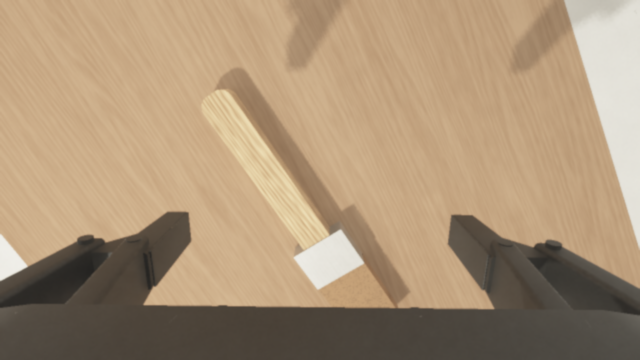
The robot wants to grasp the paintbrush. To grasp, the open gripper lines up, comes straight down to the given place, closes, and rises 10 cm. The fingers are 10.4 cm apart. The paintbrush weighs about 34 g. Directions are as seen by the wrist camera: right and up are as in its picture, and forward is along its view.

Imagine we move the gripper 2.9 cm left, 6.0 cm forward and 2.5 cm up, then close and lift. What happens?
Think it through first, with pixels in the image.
Open fingertips: [178, 169] and [361, 171]
Their height above the table: 0.7 cm
Way in: clear.
The fingers overlap it by 0.5 cm from their tips.
Width at the pads: 2.8 cm
Once gripped, the pads press on it head-on.
Weight: about 34 g
Center of mass: [313, 233], 4.8 cm horizontally from the middle of where it's gripped
The pads can hold that.
Answer: It's held firmly, and lifts cleanly.
